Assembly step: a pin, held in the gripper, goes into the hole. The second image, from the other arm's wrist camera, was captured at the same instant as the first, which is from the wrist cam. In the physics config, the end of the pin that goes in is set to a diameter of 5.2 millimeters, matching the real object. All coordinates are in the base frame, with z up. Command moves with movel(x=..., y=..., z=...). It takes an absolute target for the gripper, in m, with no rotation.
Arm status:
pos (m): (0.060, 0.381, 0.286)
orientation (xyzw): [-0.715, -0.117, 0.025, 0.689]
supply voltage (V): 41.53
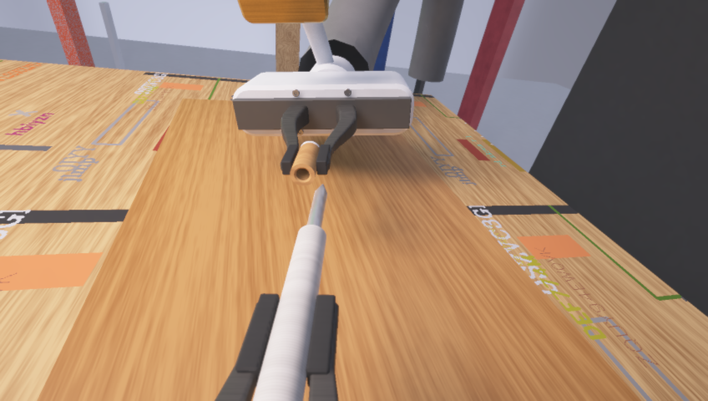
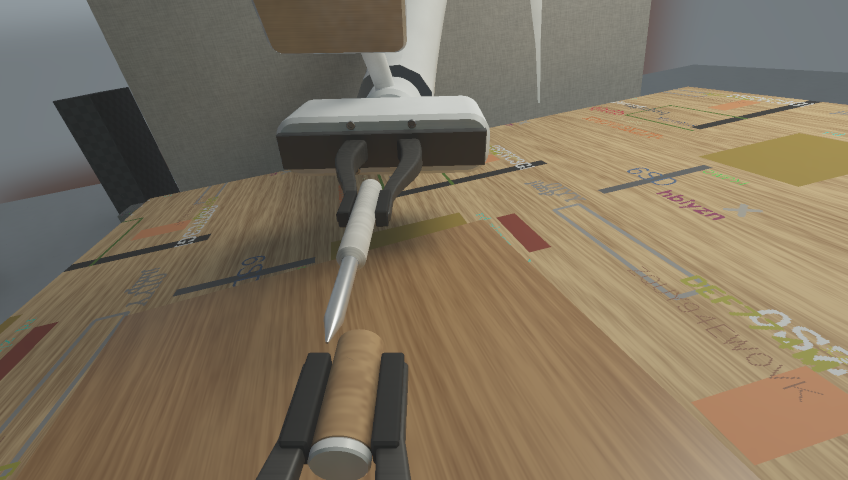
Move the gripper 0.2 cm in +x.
movel(x=0.062, y=0.381, z=0.286)
